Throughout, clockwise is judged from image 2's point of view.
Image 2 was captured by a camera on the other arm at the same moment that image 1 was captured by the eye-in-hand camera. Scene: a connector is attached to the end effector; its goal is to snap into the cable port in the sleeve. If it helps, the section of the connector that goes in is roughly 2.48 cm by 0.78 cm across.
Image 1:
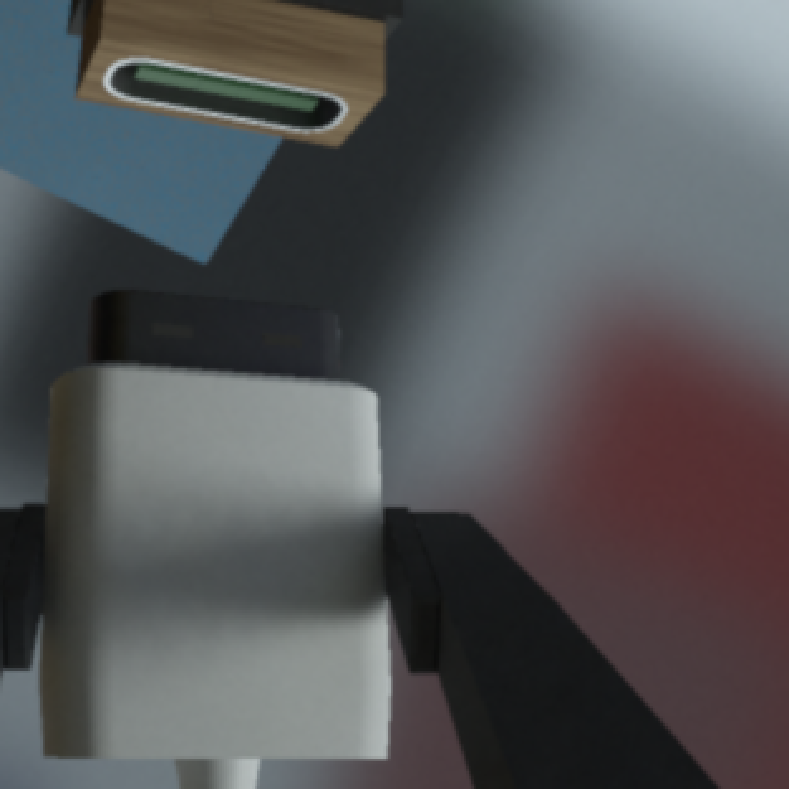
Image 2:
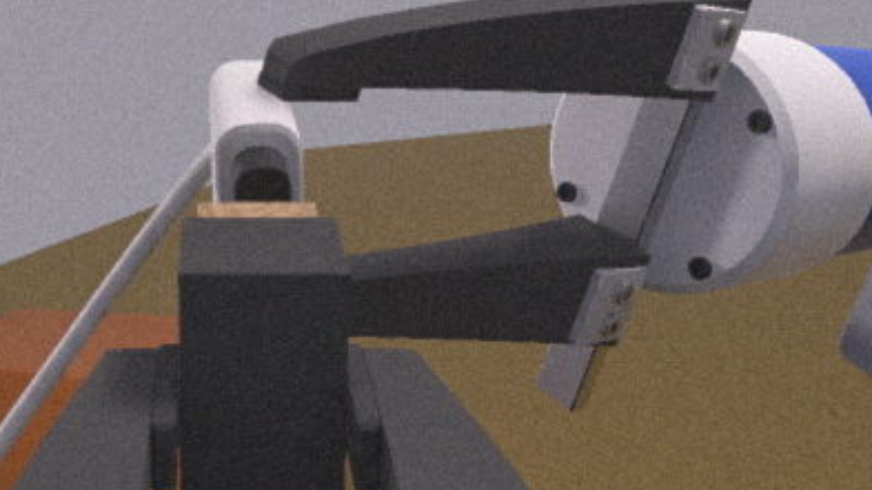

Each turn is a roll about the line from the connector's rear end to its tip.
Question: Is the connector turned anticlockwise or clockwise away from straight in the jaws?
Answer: Anticlockwise
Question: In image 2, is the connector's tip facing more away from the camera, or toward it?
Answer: Toward
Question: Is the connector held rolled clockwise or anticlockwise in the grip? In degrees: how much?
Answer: Anticlockwise, 16.7 degrees
